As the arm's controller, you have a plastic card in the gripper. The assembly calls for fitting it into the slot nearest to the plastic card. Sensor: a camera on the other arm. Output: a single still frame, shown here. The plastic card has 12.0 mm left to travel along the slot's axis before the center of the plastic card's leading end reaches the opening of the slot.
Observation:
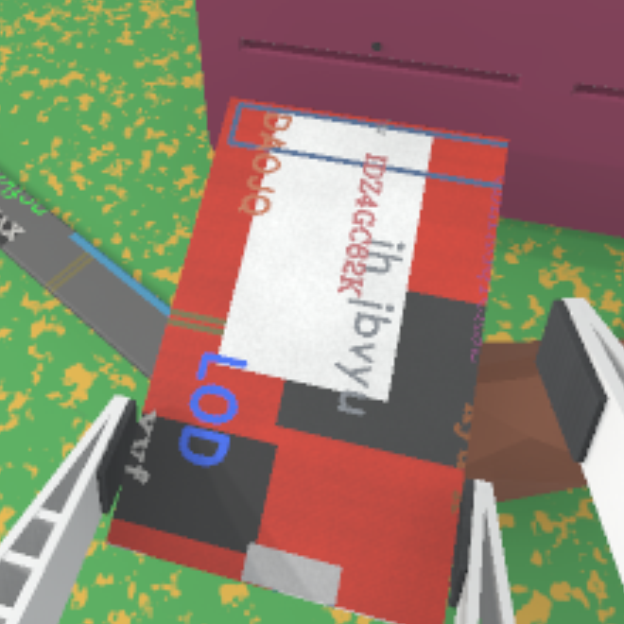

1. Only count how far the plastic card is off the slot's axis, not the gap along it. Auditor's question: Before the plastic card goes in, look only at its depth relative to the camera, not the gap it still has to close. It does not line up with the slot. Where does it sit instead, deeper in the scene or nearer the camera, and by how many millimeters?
Deeper in the scene, 4 mm
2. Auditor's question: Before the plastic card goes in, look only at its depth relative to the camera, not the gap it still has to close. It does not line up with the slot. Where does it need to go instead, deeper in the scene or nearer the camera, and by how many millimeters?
Nearer the camera, 4 mm
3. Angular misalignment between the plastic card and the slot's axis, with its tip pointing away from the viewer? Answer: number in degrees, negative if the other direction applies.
-16
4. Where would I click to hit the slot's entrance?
(375, 62)
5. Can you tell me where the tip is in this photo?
(364, 117)
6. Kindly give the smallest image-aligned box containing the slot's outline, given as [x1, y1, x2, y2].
[243, 41, 517, 85]
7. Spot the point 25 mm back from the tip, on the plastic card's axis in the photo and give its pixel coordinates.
(340, 234)
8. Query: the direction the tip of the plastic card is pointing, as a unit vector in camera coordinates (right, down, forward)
[0.25, -0.88, 0.41]
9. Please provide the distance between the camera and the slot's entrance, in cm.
19.2 cm
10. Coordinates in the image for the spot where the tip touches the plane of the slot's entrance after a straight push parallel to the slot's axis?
(374, 77)
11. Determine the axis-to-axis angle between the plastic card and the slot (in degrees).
16
